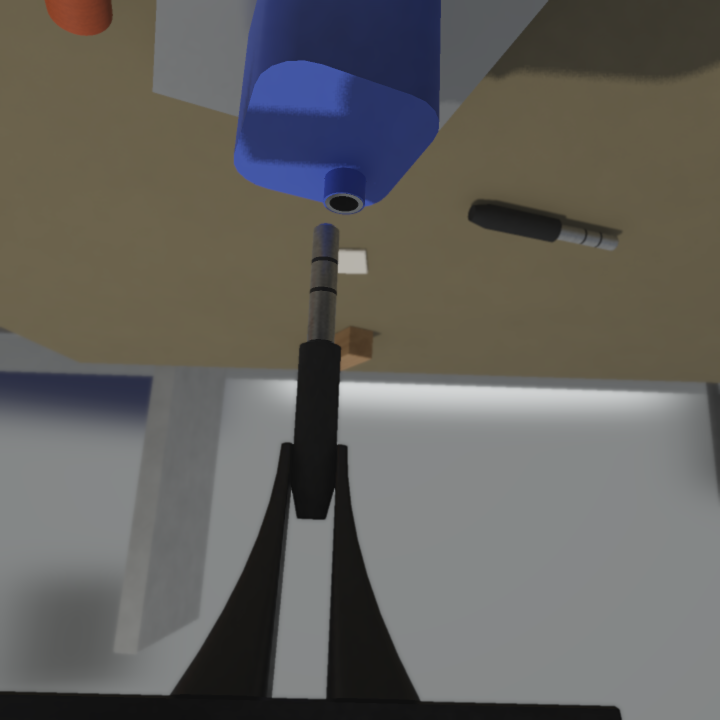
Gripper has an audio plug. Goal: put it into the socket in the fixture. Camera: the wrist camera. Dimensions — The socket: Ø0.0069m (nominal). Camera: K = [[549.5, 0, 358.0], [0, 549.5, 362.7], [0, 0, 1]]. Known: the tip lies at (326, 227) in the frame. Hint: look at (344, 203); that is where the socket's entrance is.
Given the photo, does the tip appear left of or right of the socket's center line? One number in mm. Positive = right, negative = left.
-3.7
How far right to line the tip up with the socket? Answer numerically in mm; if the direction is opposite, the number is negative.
3.7
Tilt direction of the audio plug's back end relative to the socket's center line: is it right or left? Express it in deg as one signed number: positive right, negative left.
1
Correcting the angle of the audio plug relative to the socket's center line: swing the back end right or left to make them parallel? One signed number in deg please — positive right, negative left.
-1
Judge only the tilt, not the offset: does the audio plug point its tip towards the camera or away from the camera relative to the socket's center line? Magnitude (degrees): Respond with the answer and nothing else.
towards, 1°
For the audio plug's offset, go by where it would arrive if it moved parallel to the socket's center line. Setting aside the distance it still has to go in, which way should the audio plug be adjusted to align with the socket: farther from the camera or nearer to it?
Nearer
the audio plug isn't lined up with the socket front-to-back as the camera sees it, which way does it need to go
forward, toward the camera
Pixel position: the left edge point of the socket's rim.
(329, 202)
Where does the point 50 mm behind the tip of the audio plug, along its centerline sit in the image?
(315, 434)
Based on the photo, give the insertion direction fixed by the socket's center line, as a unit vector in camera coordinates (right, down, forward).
[0.05, -0.97, 0.25]
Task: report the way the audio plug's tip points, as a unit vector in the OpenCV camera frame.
[0.03, -0.97, 0.24]
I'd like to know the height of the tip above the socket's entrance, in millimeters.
4.0 mm
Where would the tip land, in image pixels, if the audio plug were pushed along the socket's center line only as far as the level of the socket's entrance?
(327, 212)
